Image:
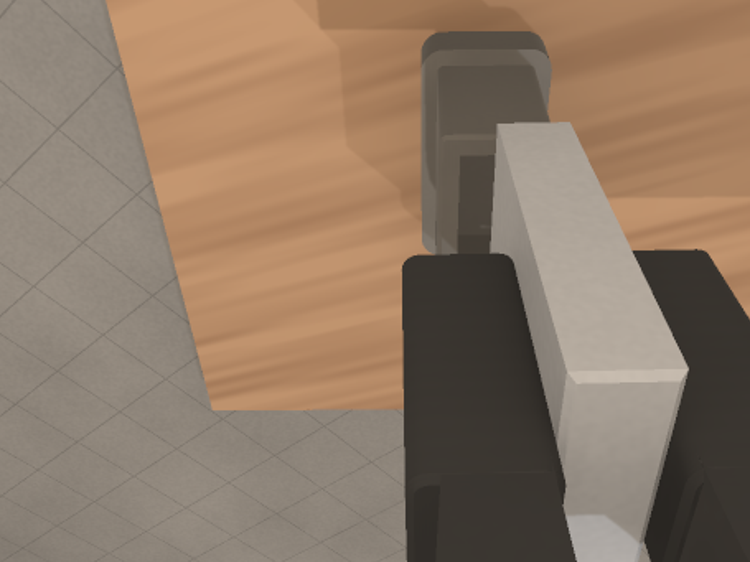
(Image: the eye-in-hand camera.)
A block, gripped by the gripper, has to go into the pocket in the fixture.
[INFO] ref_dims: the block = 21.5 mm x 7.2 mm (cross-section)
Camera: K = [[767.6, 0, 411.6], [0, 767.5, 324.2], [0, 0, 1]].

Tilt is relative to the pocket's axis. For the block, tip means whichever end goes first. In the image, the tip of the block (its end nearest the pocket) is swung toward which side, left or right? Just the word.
left
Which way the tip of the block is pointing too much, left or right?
It points too much to the left.
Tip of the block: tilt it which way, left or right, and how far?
2.3° to the right
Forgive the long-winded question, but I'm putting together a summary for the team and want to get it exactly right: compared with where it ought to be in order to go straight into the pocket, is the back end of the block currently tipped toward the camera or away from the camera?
Toward
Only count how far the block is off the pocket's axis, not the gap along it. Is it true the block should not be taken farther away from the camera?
No
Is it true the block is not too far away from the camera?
Yes
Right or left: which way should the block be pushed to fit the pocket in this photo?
It should be pushed to the left.
